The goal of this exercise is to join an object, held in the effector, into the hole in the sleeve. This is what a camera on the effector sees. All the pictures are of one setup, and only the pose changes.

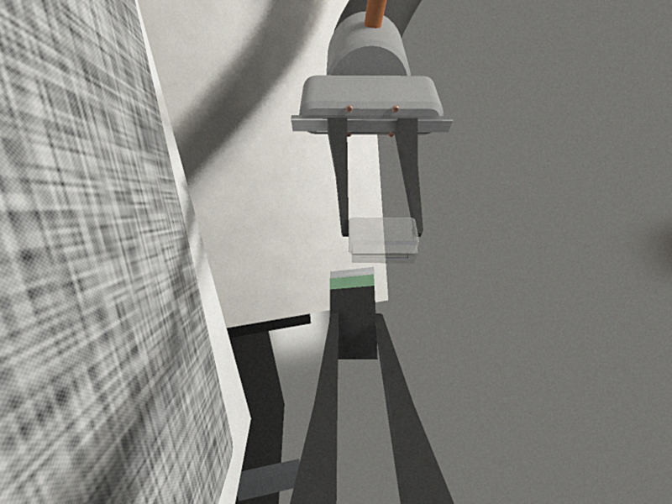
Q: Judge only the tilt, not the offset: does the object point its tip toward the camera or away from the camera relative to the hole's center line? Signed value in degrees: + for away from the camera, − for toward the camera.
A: -13
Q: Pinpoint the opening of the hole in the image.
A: [384, 258]

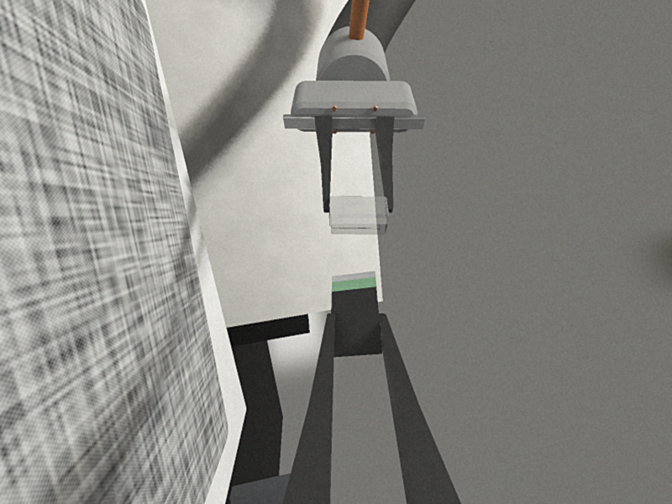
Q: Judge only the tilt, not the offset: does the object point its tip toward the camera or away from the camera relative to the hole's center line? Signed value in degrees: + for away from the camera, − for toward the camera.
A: 2
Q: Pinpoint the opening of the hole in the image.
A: [358, 229]

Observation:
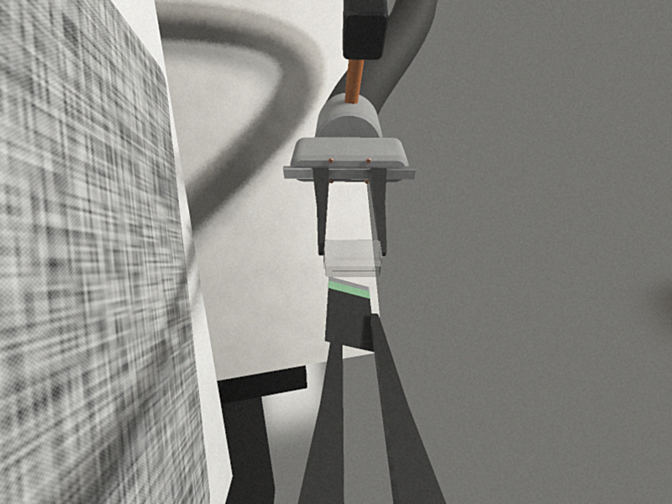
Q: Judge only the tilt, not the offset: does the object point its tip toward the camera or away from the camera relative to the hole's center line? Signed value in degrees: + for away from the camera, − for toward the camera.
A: 11
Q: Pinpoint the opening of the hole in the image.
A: [352, 271]

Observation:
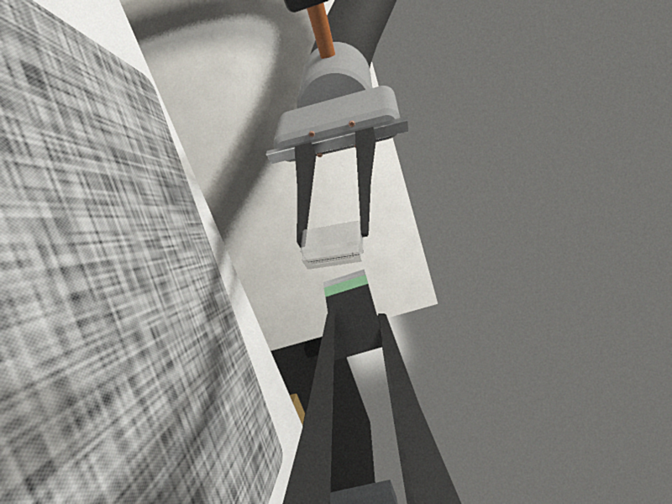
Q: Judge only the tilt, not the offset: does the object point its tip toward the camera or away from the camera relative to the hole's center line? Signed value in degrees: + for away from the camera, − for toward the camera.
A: 6
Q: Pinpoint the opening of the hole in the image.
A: [331, 261]

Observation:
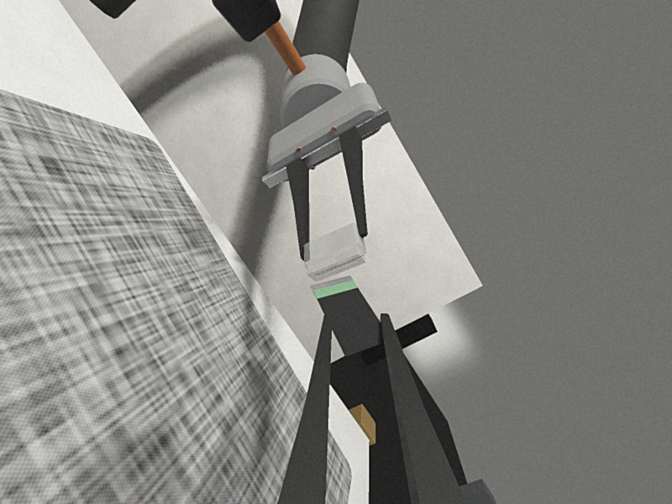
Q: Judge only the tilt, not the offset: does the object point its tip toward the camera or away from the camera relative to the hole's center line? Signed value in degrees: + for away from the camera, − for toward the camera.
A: 8
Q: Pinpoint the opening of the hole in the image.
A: [336, 268]

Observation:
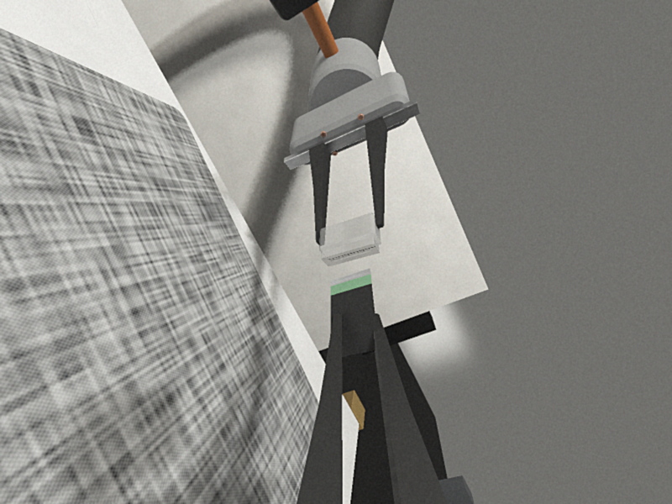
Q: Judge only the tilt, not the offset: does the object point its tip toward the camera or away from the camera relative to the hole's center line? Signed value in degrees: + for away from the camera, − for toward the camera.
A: 5
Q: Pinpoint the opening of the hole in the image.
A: [349, 255]

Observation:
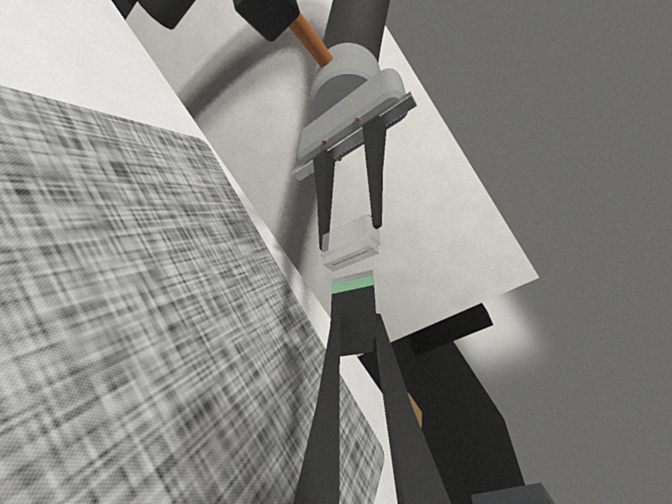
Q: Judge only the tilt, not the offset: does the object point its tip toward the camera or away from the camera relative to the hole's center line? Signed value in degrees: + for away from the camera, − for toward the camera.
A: 4
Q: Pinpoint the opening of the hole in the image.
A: [350, 259]
